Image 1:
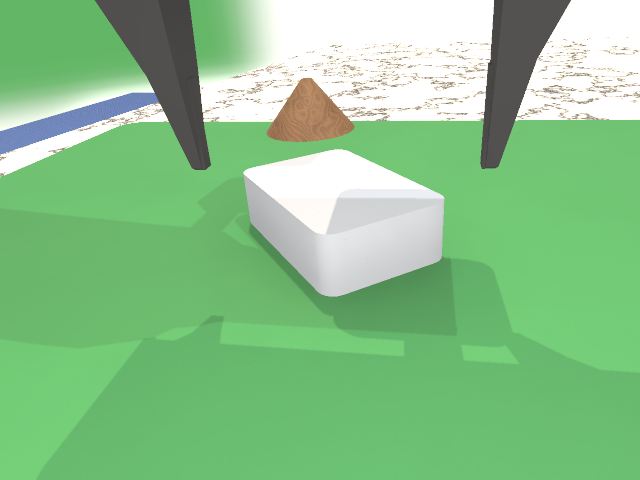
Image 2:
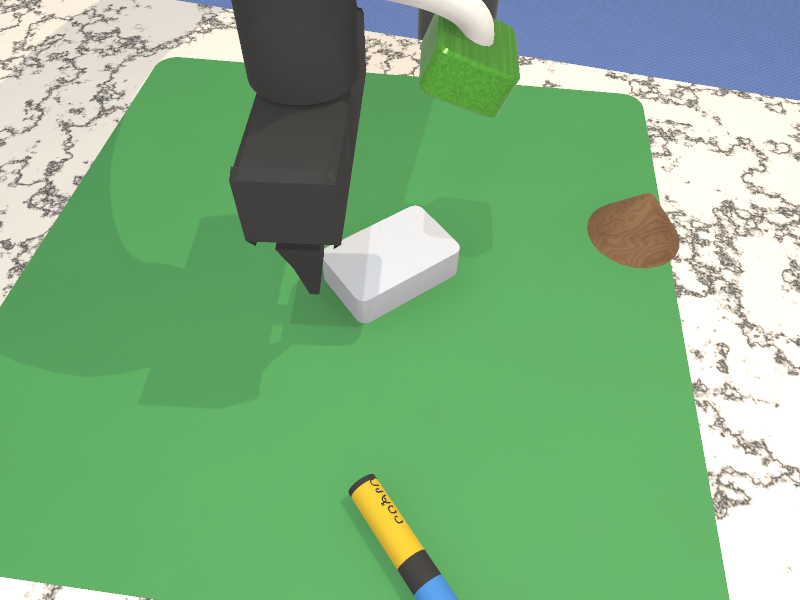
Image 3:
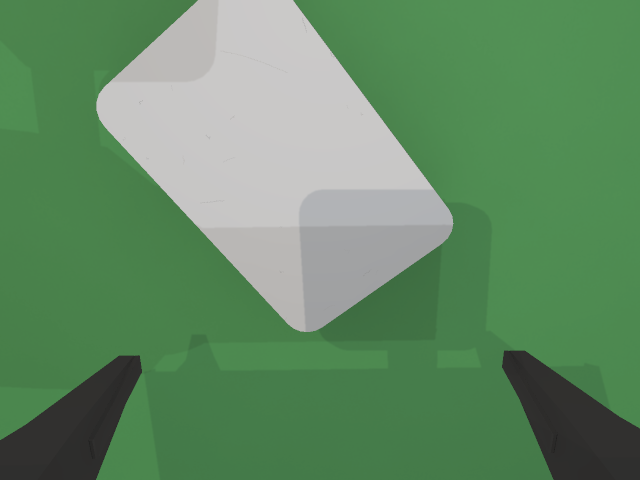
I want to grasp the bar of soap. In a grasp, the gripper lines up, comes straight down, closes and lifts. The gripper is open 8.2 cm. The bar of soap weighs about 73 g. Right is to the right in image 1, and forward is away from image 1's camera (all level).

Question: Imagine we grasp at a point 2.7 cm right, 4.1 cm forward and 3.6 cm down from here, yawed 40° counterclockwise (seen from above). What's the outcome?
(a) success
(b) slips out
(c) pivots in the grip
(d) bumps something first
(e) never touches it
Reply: d
